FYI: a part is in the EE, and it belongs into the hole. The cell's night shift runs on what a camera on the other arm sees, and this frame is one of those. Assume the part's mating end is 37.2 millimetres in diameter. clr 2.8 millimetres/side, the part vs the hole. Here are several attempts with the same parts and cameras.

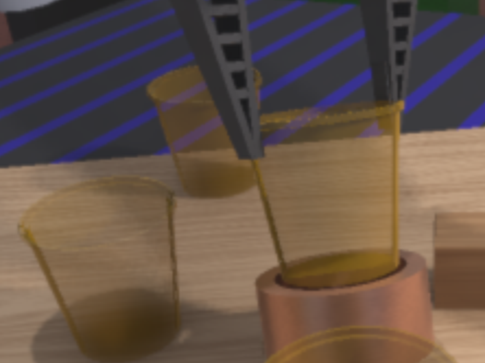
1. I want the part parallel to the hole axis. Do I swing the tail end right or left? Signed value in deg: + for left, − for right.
0
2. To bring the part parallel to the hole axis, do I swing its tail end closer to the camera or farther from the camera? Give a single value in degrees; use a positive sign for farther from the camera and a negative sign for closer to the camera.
0
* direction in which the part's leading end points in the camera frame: [0.12, 0.96, 0.24]
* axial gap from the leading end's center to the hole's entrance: 0.2 mm

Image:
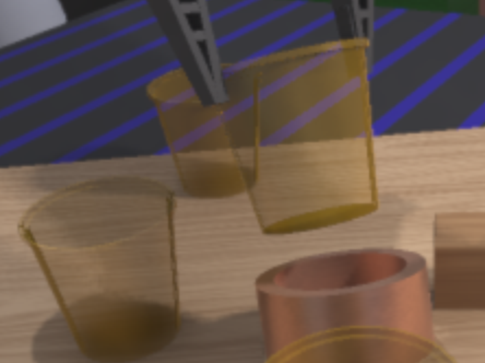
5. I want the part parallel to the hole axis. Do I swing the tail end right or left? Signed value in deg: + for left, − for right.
-5
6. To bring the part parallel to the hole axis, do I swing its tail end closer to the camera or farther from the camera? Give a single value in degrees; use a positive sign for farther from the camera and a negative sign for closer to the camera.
-3
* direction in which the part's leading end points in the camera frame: [0.21, 0.96, 0.19]
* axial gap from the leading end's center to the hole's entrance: 17.5 mm

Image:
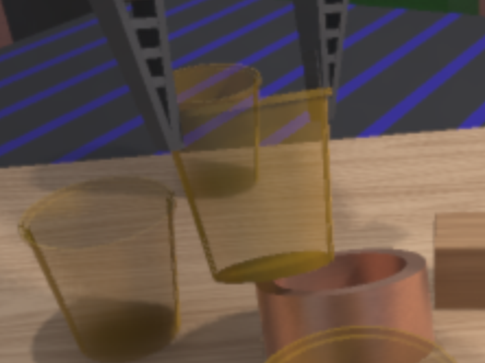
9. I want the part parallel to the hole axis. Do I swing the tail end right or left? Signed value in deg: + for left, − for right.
-2
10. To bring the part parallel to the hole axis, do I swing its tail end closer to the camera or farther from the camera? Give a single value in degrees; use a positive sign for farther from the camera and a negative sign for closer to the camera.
-3
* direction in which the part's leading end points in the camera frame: [0.15, 0.97, 0.20]
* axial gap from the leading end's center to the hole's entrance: 6.4 mm

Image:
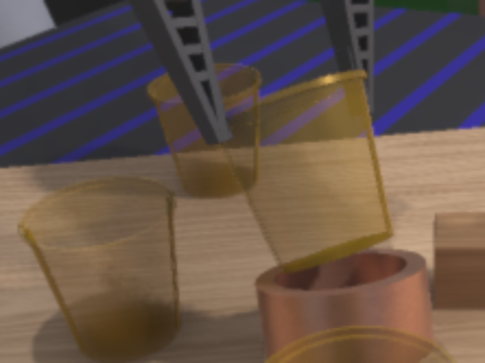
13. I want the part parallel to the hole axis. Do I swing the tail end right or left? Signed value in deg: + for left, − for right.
-11
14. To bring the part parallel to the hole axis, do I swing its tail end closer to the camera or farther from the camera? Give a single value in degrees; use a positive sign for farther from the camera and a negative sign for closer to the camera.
-8
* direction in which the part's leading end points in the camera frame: [0.32, 0.94, 0.11]
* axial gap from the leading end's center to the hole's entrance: 6.5 mm

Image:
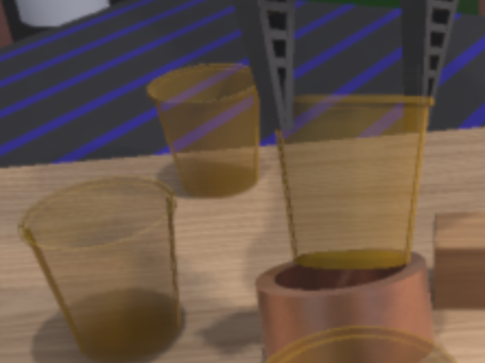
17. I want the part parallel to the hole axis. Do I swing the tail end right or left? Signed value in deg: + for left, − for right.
7
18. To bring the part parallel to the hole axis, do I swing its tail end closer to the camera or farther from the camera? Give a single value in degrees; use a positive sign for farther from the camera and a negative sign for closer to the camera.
-6
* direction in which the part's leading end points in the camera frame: [0.00, 0.99, 0.14]
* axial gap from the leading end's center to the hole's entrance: 3.0 mm

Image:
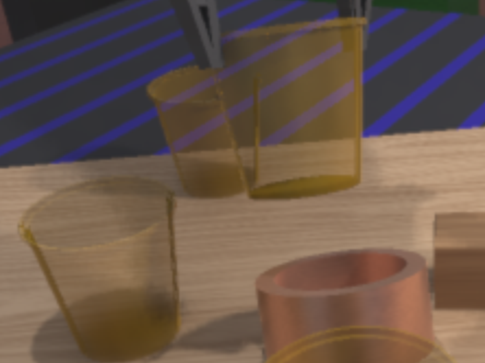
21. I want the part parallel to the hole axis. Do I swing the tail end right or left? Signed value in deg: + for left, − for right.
0
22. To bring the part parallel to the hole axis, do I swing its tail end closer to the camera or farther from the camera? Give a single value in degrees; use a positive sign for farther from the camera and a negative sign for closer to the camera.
1
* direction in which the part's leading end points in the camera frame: [0.12, 0.96, 0.25]
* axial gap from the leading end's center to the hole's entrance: 26.2 mm

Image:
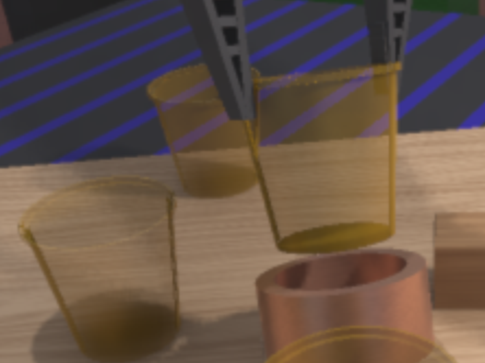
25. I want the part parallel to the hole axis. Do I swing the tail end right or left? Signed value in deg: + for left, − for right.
0
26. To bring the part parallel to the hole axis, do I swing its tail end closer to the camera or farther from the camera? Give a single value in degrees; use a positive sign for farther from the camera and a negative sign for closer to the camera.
0
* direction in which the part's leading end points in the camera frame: [0.12, 0.96, 0.24]
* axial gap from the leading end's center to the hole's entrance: 11.8 mm

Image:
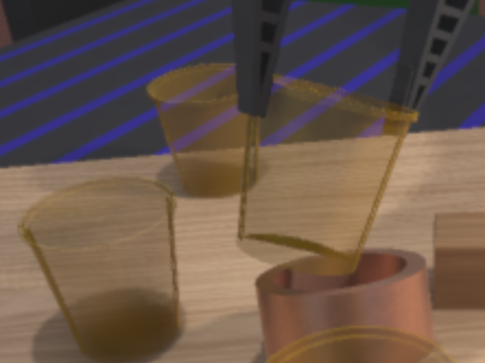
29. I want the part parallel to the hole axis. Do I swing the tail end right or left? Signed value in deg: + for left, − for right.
20
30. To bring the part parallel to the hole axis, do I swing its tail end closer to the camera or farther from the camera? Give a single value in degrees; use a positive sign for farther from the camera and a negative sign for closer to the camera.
2
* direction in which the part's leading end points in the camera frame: [-0.23, 0.94, 0.25]
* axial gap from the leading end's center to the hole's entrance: 8.8 mm
